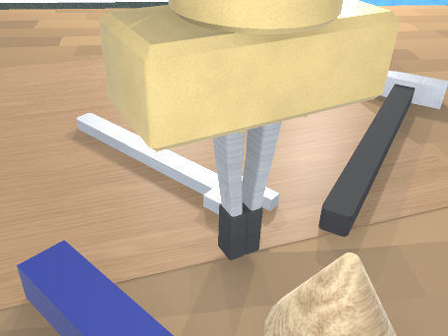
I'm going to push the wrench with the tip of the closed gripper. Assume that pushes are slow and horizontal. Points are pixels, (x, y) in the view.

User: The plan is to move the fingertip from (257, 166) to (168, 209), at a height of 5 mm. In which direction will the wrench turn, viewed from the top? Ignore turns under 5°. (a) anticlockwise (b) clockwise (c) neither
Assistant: b
